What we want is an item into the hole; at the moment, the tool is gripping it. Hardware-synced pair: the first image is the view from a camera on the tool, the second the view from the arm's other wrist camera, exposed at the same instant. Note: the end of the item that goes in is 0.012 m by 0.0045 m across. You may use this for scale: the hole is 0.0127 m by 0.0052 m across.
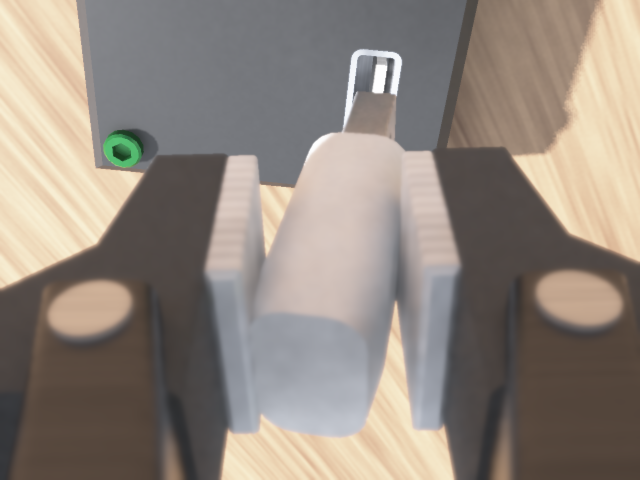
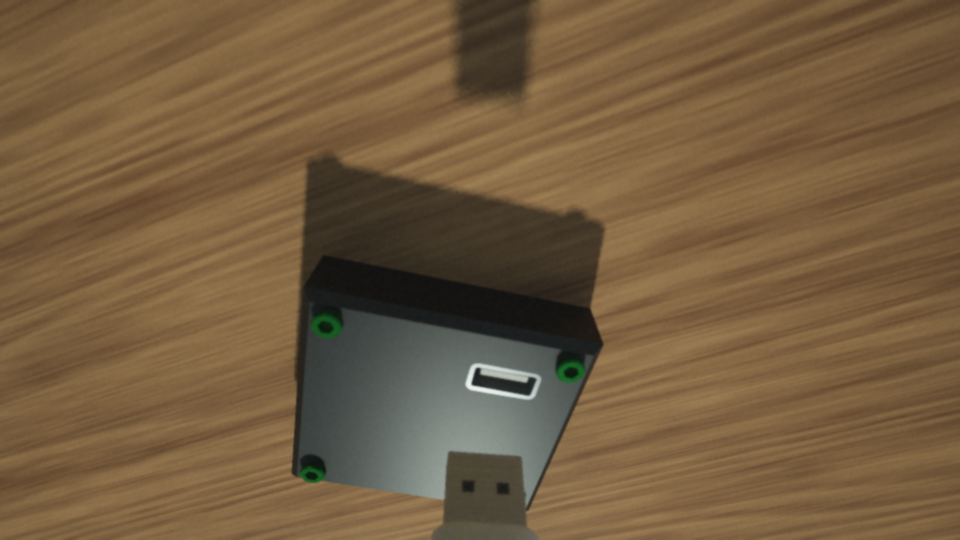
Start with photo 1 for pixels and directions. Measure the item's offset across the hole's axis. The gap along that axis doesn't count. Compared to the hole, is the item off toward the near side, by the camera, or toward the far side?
Toward the near side, 4 mm.
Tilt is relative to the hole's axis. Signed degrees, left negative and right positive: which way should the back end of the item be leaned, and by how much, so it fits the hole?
+8°
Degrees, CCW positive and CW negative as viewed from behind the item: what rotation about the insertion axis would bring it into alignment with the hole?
-6°
